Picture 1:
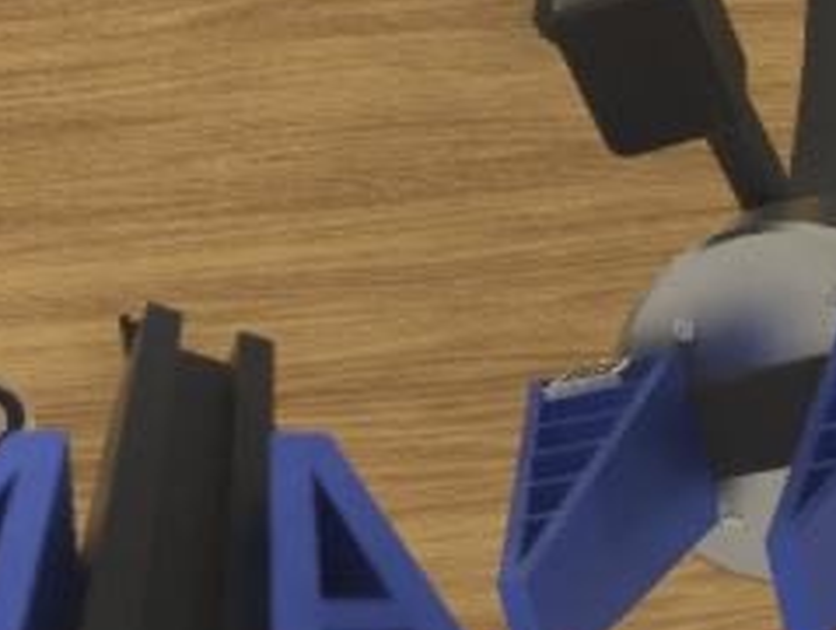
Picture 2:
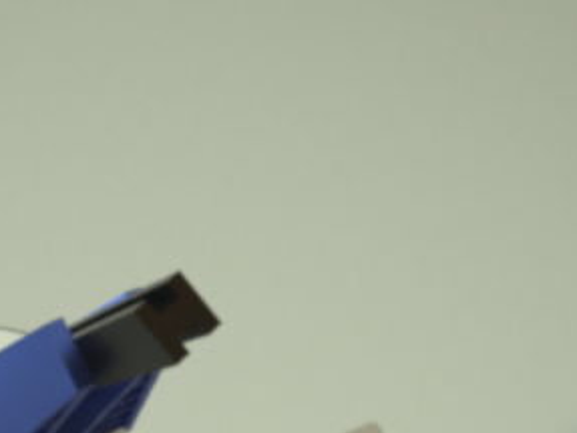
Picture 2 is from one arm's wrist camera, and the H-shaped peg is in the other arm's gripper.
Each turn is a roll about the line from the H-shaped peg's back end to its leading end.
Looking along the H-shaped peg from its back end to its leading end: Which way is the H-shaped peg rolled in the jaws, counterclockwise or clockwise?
Clockwise
